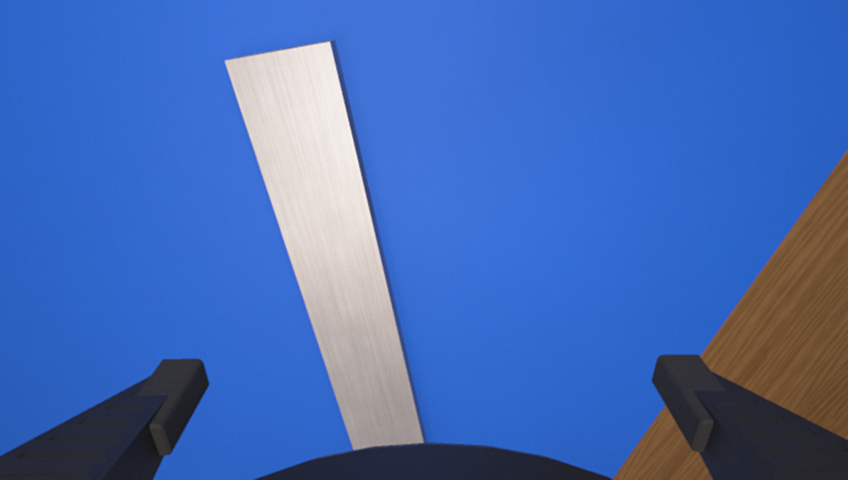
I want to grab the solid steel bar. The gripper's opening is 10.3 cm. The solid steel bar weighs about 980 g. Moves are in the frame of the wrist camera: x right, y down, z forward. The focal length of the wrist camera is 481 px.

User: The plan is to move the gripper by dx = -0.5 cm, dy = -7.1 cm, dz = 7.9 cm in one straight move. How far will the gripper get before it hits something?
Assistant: All the way

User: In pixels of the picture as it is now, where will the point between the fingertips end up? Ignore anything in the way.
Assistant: (414, 136)

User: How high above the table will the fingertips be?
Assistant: 1.9 cm
